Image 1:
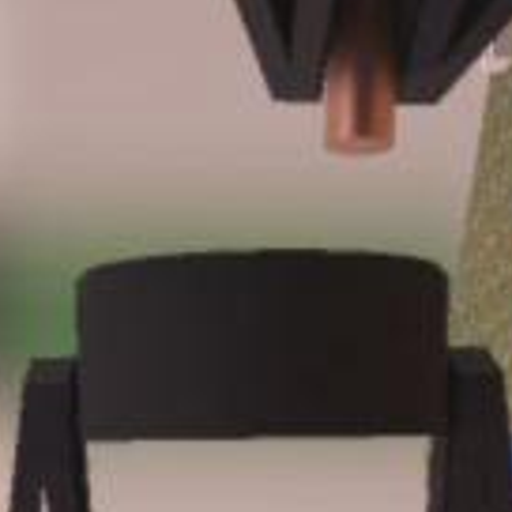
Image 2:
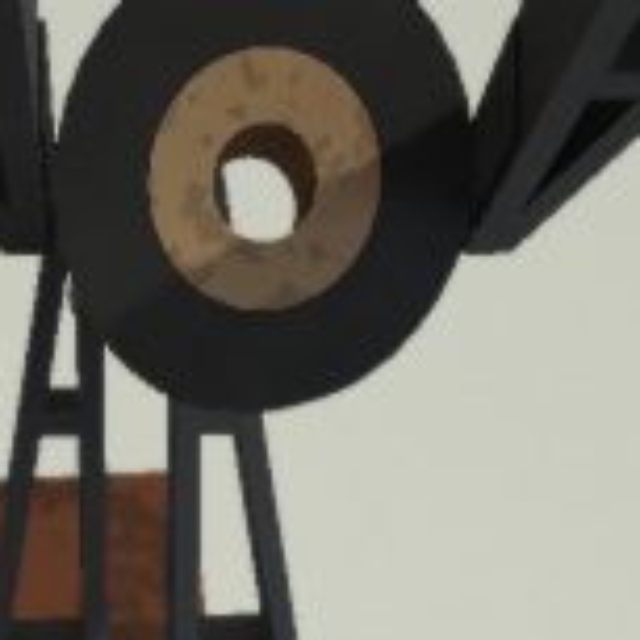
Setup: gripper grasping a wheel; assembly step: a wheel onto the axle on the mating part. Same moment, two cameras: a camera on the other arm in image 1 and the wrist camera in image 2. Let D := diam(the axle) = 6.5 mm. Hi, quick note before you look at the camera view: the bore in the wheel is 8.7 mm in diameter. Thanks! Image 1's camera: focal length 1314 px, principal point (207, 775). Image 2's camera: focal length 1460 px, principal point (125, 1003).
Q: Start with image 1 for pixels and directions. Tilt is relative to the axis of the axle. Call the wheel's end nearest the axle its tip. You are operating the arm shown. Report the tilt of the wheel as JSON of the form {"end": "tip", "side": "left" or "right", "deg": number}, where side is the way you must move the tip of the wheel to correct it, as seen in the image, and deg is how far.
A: {"end": "tip", "side": "right", "deg": 2}

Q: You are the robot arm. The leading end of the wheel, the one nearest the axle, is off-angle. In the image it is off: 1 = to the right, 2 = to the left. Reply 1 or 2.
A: 2

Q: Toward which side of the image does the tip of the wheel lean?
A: Left

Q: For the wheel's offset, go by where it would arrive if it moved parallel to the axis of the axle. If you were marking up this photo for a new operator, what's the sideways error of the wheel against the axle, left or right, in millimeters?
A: Left, 8.7 mm

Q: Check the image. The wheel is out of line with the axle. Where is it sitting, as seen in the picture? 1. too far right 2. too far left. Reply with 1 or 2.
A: 2

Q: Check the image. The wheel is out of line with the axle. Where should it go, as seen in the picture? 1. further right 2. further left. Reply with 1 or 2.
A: 1

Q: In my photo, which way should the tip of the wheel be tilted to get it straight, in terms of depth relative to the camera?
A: Away from the camera

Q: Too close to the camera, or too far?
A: Too close.

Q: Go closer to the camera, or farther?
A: Farther.
